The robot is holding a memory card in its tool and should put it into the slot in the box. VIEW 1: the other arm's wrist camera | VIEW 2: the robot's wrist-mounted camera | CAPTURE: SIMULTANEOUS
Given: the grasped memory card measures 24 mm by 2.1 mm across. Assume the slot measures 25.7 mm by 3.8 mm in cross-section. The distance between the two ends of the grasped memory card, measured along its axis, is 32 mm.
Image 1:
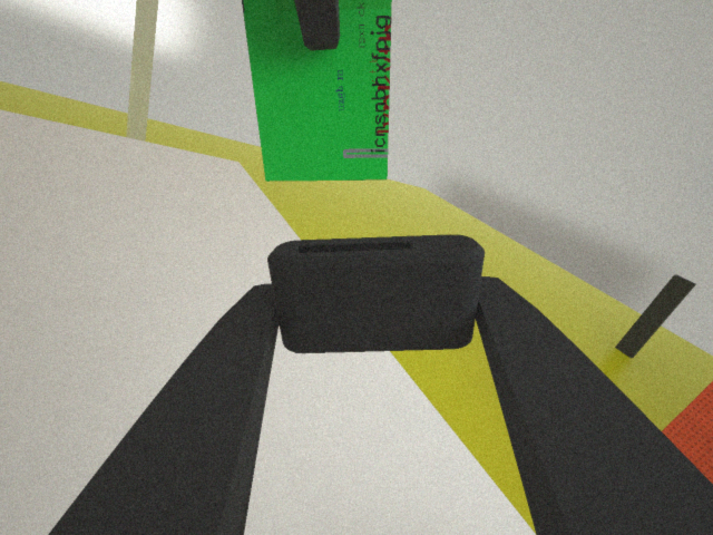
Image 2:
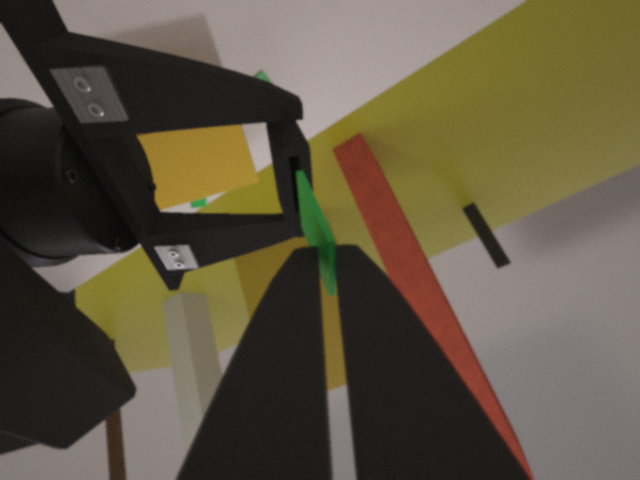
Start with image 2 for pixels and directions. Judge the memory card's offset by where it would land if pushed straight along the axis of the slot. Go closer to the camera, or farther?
Farther.
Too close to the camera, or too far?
Too close.
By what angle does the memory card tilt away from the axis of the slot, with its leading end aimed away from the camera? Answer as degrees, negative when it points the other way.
-2
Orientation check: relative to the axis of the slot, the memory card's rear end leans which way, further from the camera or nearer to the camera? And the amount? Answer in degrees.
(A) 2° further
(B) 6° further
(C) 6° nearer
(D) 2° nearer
A
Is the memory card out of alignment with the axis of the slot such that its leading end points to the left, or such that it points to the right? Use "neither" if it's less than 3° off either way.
neither
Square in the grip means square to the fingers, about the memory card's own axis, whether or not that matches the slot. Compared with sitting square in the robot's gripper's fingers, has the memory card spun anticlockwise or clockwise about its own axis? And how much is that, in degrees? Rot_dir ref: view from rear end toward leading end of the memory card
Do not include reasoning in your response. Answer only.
0°
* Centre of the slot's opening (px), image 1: [354, 246]
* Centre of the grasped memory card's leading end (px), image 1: [326, 179]
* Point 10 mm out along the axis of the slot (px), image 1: [351, 203]
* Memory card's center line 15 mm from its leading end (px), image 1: [322, 96]
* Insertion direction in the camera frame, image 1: [0.04, 0.88, 0.48]
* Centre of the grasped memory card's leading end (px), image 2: [302, 200]
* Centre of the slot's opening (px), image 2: [297, 186]
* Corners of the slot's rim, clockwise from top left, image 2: [288, 157], [299, 155], [304, 211], [295, 213]
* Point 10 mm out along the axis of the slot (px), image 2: [303, 201]
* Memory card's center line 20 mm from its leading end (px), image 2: [319, 241]
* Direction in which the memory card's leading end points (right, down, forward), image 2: [-0.29, -0.68, 0.67]
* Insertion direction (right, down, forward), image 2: [-0.27, -0.67, 0.69]
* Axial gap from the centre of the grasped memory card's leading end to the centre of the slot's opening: 15.6 mm
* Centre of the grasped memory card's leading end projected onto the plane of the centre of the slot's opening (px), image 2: [292, 176]
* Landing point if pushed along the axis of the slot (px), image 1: [332, 250]
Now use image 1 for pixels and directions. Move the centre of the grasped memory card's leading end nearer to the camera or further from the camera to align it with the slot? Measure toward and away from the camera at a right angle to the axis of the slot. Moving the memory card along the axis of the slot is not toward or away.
Further
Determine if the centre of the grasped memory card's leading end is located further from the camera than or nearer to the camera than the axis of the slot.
Nearer
